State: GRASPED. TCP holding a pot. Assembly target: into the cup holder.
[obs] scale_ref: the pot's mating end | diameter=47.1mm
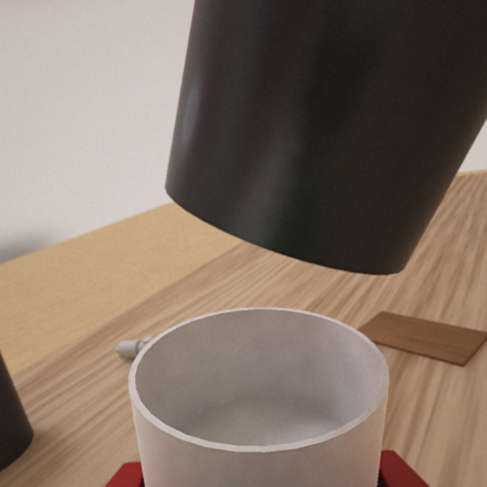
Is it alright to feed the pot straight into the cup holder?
Not yet. Tilt the pot's tail end 19 degrees left, pivoting on its tip. Shift the pot 6.2 mm left. Then guide it straight in.
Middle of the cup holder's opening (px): [258, 359]
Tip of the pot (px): [287, 218]
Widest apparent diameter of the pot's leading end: 253 px
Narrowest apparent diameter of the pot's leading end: 56 px
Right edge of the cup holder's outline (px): [378, 359]
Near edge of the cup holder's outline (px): [254, 446]
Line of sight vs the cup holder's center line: 58 degrees
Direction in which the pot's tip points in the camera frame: [-0.30, 0.87, 0.39]
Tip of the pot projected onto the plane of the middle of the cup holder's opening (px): [286, 360]
